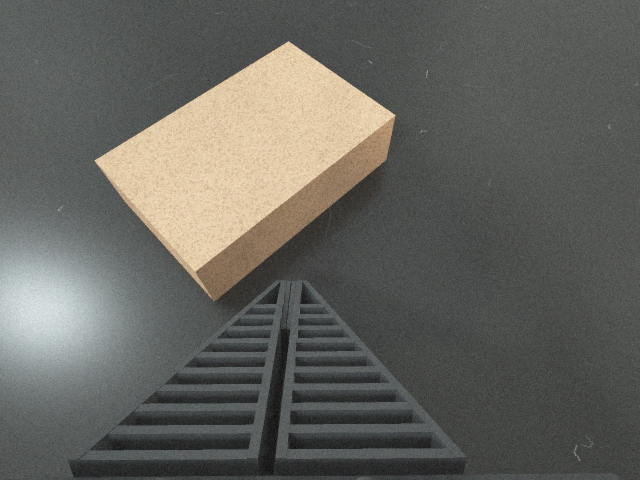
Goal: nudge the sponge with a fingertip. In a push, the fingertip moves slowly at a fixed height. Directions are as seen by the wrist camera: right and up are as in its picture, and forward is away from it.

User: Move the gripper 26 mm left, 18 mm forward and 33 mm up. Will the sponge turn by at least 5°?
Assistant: Yes

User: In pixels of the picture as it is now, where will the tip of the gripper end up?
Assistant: (229, 209)

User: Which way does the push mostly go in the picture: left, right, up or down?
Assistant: up

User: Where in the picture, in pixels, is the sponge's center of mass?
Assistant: (254, 160)

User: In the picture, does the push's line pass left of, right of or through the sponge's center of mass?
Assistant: Left of it
